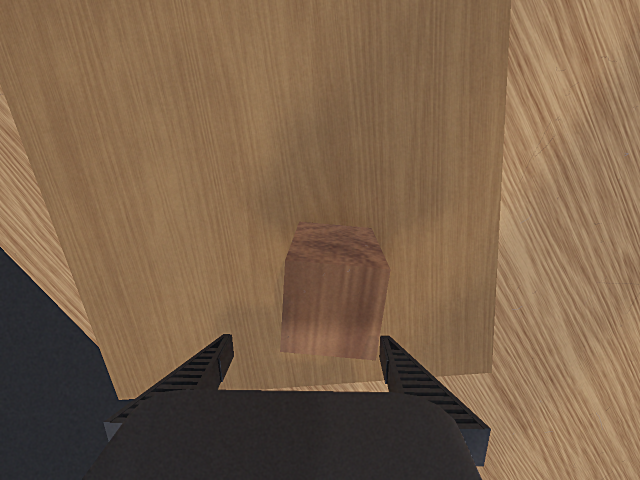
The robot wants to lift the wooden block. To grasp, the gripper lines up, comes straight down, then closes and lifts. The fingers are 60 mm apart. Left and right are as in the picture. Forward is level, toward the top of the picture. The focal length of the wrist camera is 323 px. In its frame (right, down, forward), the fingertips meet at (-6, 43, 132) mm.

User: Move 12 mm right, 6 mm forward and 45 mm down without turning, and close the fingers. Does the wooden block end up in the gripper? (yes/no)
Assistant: yes
